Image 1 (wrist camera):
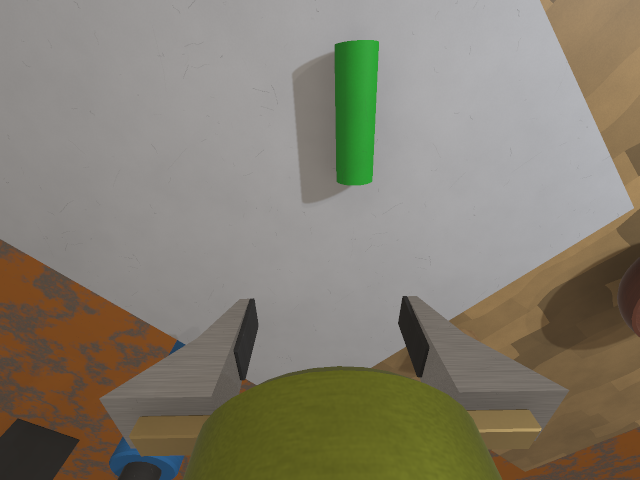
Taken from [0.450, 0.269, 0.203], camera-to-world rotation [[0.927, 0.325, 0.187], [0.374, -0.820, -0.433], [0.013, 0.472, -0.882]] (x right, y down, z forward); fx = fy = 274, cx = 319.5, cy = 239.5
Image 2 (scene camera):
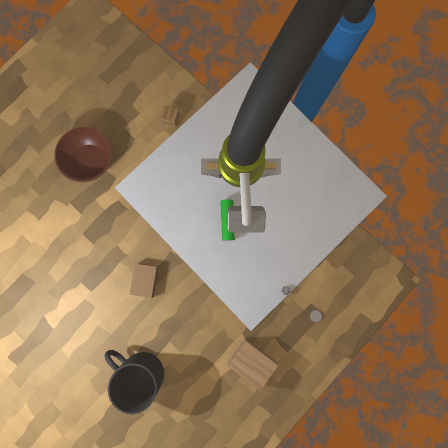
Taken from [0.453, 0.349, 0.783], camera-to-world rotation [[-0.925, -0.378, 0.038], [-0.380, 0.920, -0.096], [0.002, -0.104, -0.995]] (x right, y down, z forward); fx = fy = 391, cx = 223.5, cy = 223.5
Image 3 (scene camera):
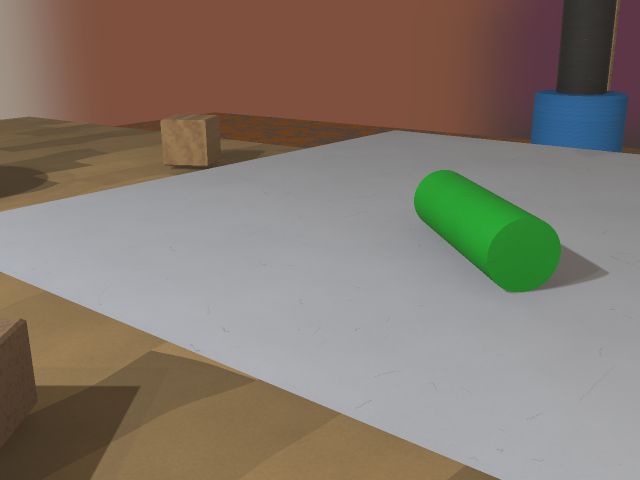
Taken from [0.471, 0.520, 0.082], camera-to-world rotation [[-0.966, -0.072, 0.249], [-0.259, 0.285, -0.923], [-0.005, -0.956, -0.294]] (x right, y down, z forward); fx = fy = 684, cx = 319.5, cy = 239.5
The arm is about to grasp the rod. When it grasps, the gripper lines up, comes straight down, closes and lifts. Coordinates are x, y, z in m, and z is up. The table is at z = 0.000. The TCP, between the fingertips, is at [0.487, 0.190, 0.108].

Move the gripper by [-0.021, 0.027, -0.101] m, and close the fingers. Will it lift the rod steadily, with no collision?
No
